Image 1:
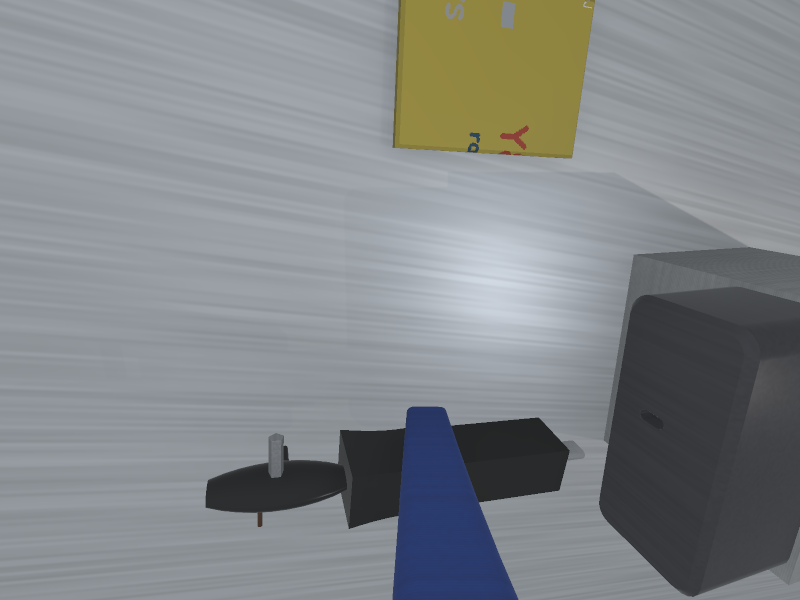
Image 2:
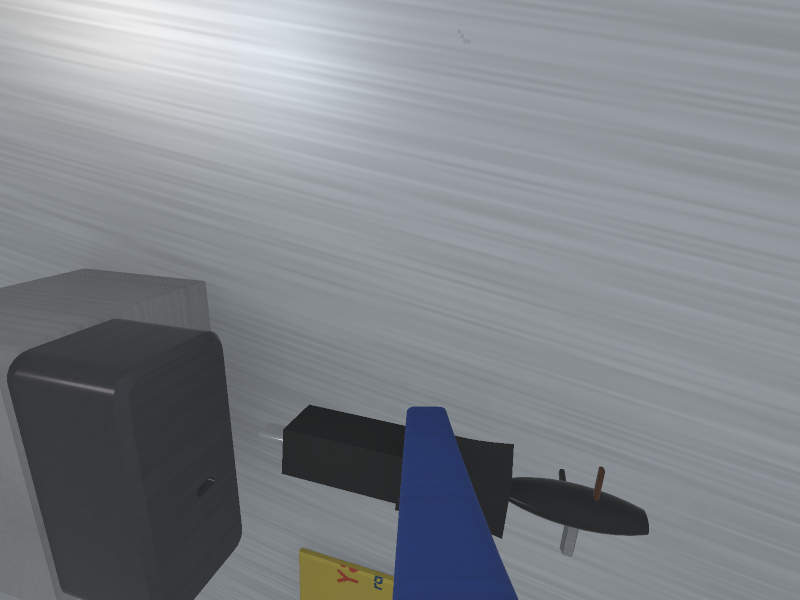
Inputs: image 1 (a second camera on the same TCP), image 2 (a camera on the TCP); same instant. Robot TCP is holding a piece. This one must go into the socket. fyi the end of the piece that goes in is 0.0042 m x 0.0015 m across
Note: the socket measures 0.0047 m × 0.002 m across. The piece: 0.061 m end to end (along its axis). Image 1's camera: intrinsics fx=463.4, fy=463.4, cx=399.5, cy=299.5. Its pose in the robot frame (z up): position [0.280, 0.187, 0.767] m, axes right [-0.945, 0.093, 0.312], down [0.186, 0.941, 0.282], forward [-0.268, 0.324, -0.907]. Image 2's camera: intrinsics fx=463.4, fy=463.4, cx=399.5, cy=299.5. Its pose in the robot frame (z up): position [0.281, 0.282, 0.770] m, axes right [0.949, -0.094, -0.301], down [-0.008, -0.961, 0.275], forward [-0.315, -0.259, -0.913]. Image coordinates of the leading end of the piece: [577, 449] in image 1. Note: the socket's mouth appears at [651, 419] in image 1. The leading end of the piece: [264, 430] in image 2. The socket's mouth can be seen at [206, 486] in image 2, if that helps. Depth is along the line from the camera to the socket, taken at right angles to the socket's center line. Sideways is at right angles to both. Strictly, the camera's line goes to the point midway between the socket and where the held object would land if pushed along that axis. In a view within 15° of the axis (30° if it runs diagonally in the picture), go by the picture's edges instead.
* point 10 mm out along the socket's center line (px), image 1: [601, 429]
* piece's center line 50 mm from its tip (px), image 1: [290, 483]
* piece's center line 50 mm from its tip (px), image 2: [562, 501]
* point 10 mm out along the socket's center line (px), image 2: [256, 499]
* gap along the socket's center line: 8 mm
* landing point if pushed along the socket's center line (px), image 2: [226, 422]
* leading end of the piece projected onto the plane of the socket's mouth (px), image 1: [613, 441]

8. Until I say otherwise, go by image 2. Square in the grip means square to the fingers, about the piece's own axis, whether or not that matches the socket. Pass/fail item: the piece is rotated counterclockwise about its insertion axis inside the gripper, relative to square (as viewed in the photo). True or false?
False

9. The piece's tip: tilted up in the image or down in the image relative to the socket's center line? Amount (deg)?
up, 1 degree

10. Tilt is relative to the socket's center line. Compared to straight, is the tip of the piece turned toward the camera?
Yes

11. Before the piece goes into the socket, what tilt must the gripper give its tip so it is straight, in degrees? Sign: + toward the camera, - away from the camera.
-4°

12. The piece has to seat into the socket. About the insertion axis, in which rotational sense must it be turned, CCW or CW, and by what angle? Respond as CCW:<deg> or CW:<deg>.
CCW:4

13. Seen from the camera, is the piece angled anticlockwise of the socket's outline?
No

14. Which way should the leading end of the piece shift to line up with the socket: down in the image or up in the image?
down

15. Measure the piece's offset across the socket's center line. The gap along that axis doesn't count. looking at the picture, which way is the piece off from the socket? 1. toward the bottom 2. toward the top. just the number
2

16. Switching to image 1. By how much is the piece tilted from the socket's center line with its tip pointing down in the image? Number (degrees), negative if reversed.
4

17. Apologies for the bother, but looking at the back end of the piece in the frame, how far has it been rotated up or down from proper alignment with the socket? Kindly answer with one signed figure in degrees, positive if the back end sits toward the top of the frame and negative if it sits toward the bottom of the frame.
+4°
